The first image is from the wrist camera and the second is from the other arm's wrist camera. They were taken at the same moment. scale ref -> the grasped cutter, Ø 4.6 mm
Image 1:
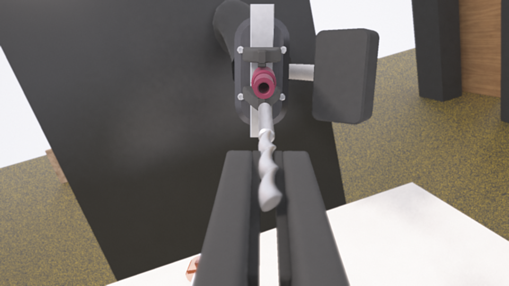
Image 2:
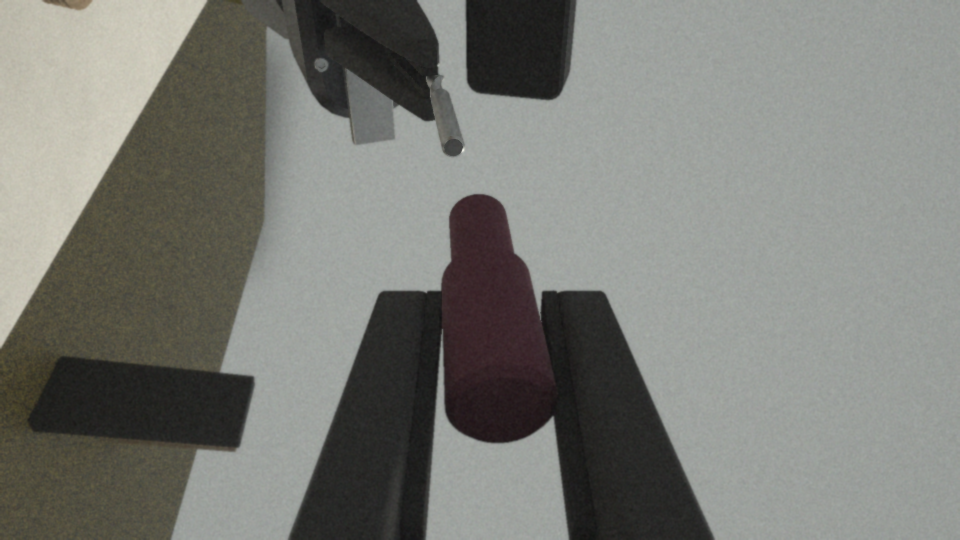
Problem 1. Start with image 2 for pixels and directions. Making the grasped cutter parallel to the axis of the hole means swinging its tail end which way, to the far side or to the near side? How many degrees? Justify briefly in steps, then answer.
Leading end at (453,147)
30 mm back along its center line: (439,93)
If it were straight, that would be at (449,94)
The difference has a component of 2.4 px to the near side
At about 4.18 px/mm, that's 2.4 / 4.18 = 0.6 mm
Its tail end leans asin(0.6 / 30) = 1° that way, so its leading end points to the far side
So: Far side, 1 degree

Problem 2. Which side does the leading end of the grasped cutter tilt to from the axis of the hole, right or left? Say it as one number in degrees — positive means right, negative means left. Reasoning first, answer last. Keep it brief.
Leading end at (453,147)
30 mm back along its center line: (439,93)
If it were straight, that would be at (449,94)
The difference has a component of 9.9 px left
At about 4.25 px/mm, that's 9.9 / 4.25 = 2.3 mm
Its tail end leans asin(2.3 / 30) = 4° that way, so its leading end points right
So: 4

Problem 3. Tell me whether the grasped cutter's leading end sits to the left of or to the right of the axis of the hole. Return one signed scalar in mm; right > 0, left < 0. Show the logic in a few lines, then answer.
Leading end at (453,147), hole at (478,219)
Gap along the axis ≈ 27.4 mm
Pushed straight in, it lands at (459,219)
Its miss has a component of 18.7 px left
Scale that way ≈ 6.27 px/mm
Offset = 18.7 / 6.27 = 3.0 mm
So: -3.0

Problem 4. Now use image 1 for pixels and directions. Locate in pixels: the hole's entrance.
(263,88)

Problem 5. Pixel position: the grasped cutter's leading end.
(264,108)

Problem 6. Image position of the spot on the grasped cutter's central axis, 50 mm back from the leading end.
(269,176)

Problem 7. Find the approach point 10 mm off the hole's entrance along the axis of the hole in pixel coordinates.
(264,92)

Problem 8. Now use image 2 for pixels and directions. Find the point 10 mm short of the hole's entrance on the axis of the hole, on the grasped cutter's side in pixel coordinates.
(474,189)

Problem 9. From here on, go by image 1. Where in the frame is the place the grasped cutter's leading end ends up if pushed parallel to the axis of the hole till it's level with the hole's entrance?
(264,95)
